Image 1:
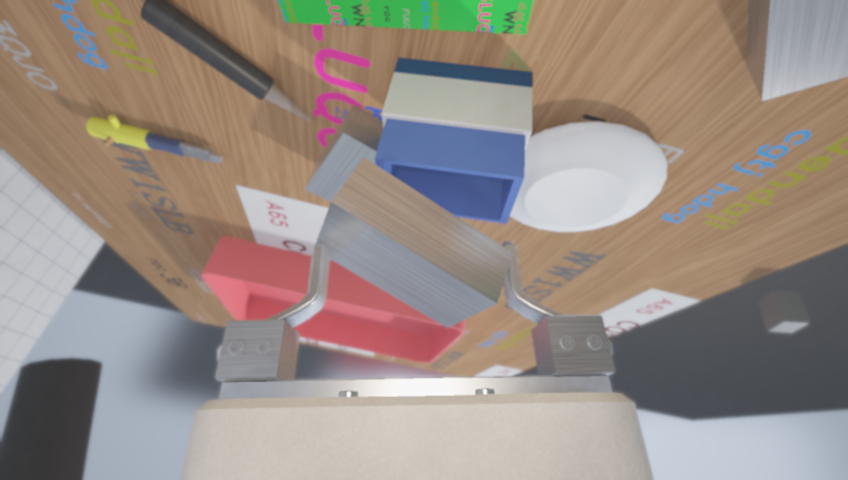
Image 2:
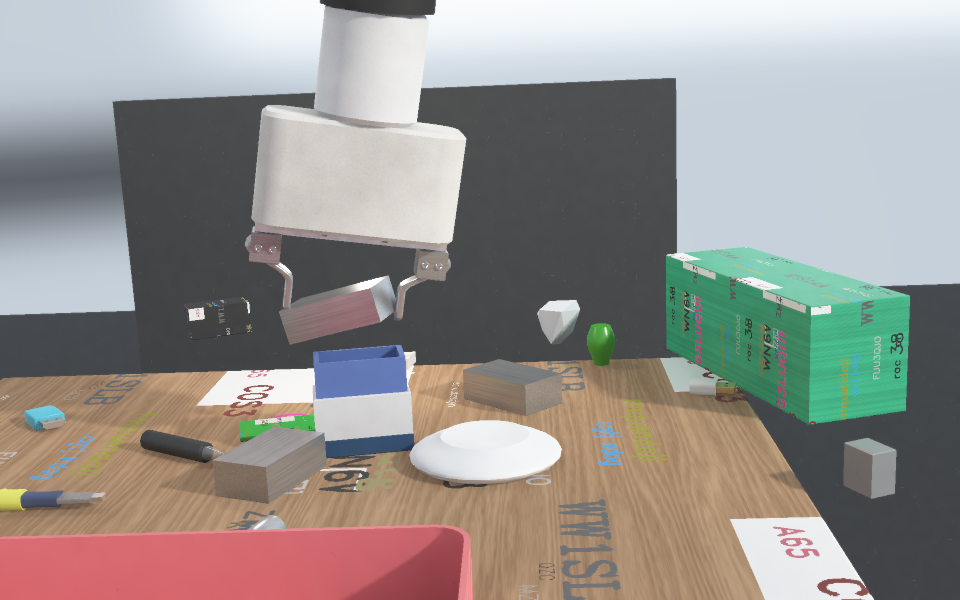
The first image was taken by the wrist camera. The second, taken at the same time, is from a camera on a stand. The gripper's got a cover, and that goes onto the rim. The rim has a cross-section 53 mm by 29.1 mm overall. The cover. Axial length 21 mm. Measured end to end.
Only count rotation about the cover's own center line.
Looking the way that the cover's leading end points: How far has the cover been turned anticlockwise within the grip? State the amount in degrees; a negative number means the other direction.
-24
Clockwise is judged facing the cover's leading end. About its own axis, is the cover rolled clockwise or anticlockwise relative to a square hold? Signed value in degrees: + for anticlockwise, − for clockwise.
+24
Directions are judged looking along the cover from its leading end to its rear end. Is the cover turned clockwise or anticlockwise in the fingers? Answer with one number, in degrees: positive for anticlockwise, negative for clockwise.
+24
